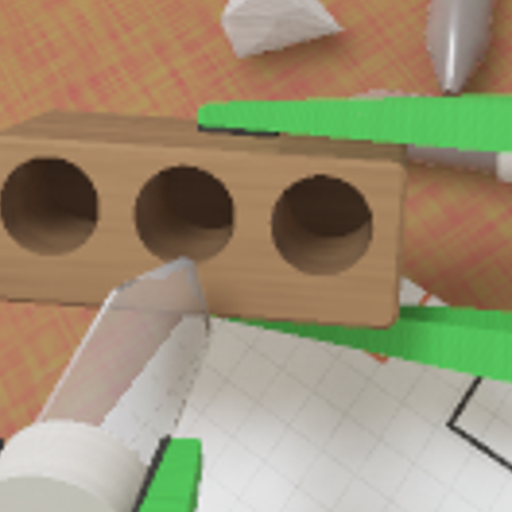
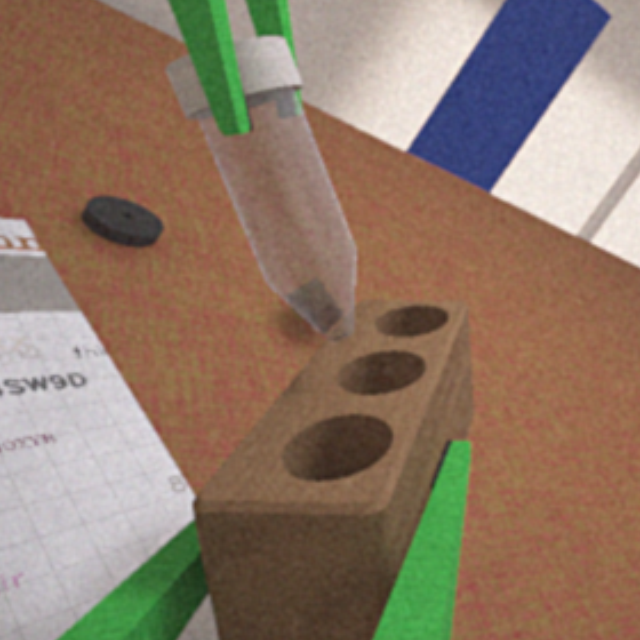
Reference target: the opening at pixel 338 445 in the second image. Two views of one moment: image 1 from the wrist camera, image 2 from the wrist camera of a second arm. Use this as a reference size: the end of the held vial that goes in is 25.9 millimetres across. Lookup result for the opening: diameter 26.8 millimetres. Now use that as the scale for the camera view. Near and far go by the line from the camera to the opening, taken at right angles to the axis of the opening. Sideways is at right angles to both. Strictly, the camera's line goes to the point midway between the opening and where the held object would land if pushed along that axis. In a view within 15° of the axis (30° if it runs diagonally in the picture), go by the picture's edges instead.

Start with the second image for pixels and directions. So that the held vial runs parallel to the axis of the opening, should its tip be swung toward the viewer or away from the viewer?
away
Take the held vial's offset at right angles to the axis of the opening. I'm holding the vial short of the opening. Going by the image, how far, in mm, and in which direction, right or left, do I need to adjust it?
4 mm, left
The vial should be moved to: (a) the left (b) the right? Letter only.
a
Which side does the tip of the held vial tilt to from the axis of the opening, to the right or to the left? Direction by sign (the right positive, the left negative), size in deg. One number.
14
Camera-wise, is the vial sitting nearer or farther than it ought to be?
farther
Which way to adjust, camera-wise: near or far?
Near.
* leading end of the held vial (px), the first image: [184, 269]
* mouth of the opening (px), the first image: [321, 225]
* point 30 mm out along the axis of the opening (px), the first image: [311, 258]
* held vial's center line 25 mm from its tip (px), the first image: [154, 330]
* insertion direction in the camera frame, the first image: [0.05, -0.09, 0.99]
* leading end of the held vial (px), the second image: [341, 338]
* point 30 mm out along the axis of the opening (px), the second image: [325, 335]
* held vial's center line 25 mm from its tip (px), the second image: [310, 260]
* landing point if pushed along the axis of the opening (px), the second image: [346, 376]
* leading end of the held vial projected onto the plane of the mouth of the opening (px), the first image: [195, 254]
